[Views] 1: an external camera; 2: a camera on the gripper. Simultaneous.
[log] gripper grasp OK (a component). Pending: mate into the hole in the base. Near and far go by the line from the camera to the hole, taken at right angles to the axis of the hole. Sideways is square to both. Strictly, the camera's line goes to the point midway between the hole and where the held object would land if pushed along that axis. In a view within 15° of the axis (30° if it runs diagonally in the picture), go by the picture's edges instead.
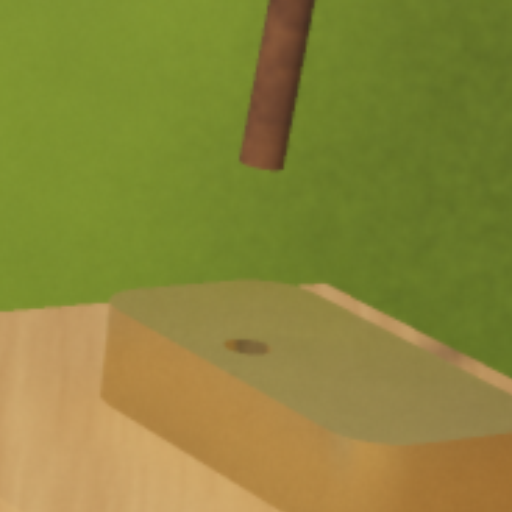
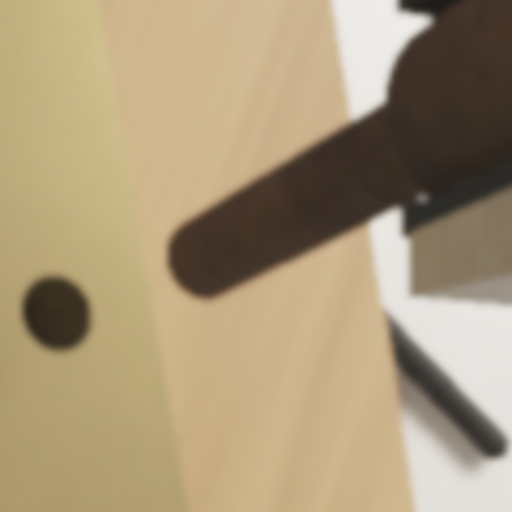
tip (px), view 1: [261, 164]
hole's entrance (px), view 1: [247, 346]
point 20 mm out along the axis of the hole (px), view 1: [259, 246]
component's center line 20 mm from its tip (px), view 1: [280, 62]
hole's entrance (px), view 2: [57, 313]
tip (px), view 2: [203, 259]
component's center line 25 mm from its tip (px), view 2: [306, 202]
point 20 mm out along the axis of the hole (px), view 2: [127, 281]
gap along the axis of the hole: 36 mm
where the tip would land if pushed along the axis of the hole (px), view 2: [66, 319]
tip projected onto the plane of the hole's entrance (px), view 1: [240, 345]

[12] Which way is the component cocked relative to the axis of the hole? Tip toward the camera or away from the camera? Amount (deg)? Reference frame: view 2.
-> away, 4°

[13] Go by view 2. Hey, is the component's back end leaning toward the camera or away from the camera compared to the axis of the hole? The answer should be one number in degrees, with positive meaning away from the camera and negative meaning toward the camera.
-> -4

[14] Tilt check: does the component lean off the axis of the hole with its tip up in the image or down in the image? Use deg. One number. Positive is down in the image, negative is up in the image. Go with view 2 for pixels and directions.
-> 2

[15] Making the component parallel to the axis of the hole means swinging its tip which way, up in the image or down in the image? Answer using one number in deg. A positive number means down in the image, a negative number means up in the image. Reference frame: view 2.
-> -2
